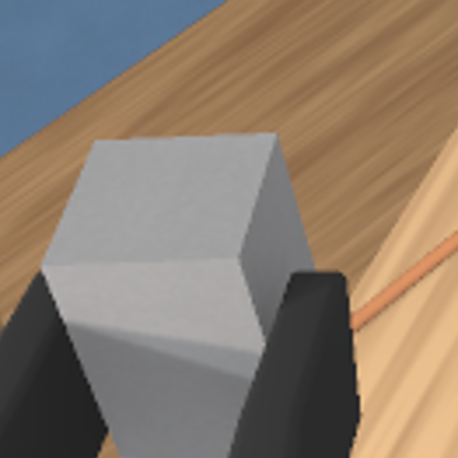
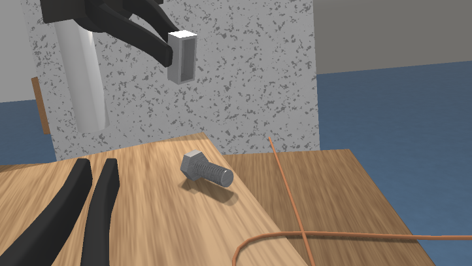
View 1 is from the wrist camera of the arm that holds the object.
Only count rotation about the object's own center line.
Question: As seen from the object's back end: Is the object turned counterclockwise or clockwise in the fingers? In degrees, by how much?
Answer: counterclockwise, 3.6°
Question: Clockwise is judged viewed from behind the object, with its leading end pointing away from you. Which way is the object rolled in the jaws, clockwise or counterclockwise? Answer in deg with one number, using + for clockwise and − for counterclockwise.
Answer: -3.6
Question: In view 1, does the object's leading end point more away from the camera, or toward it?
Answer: away
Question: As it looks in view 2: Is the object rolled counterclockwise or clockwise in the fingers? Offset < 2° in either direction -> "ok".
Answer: clockwise
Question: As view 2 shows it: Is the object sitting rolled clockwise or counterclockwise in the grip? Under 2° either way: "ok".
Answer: clockwise
